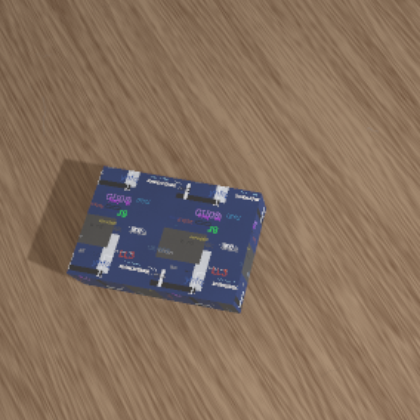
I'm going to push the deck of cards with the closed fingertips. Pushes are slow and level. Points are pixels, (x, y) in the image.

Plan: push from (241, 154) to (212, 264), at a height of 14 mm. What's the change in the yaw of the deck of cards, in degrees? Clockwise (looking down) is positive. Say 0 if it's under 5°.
46

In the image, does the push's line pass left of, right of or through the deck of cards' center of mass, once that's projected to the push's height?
Right of it
